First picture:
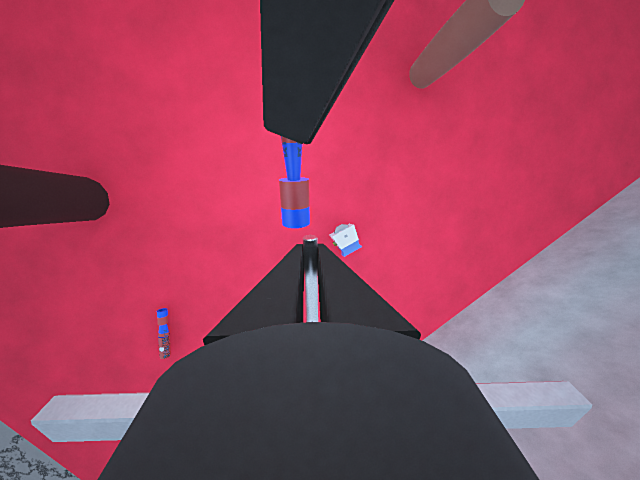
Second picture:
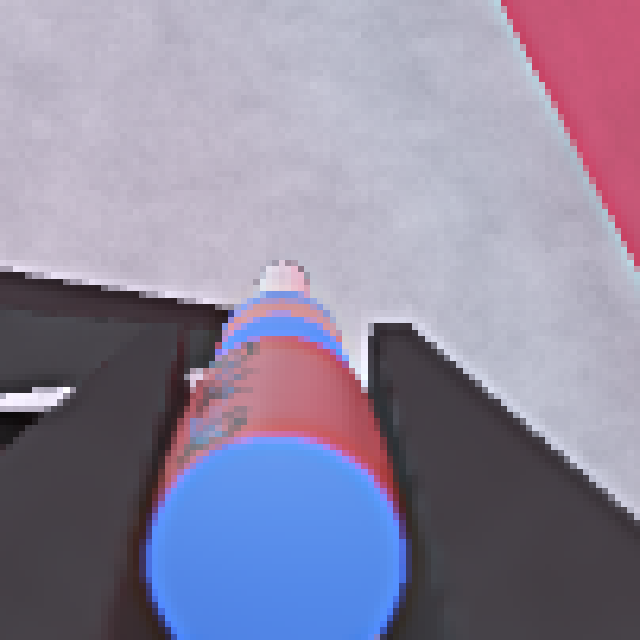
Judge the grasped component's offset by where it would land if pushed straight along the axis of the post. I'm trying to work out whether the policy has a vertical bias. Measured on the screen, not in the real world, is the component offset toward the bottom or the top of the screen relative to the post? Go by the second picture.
Top
